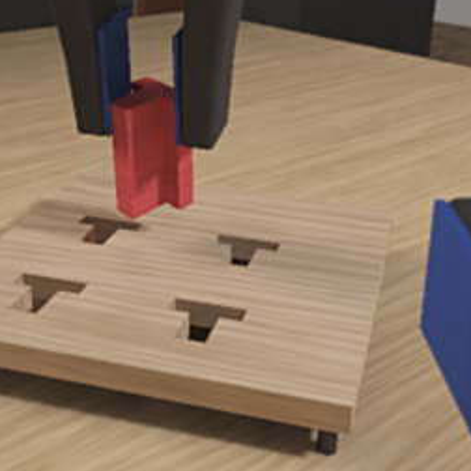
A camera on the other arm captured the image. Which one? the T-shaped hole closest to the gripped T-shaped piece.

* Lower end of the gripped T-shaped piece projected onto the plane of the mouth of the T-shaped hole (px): [149, 235]
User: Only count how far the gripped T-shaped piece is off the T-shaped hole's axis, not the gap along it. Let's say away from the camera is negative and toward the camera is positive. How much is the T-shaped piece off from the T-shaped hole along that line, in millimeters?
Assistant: +4.0 mm
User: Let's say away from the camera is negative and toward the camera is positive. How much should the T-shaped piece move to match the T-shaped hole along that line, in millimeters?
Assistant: -4.0 mm
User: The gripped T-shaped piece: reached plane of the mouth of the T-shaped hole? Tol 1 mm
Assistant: No
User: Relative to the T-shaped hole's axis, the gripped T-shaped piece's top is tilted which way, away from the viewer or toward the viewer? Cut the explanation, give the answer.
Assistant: Toward
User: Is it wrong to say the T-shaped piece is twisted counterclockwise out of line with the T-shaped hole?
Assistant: Yes
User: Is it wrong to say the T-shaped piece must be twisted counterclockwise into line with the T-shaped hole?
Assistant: No
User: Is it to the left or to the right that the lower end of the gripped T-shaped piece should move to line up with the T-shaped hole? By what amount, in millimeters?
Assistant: Left, 15.3 mm
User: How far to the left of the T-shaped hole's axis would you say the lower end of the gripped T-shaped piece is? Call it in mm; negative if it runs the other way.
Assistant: -15.3
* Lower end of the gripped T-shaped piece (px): [149, 203]
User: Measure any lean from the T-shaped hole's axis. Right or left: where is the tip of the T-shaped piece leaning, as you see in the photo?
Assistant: right
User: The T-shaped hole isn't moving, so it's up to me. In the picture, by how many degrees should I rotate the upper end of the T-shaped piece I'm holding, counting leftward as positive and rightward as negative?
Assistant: -3°
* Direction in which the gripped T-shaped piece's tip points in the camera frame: [0.02, 0.85, 0.53]
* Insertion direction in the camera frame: [-0.03, 0.93, 0.36]
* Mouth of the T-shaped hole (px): [102, 231]
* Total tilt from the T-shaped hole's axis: 11°
